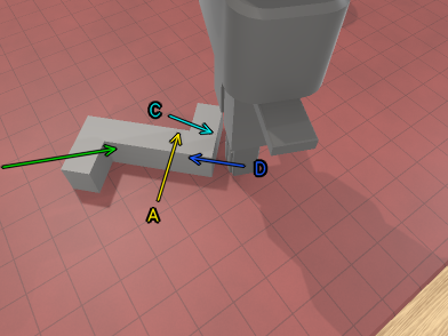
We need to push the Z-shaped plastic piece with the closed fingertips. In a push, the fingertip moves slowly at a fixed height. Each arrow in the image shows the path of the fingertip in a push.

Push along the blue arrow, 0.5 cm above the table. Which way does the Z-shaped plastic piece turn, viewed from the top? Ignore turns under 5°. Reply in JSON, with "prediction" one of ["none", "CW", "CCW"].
{"prediction": "none"}
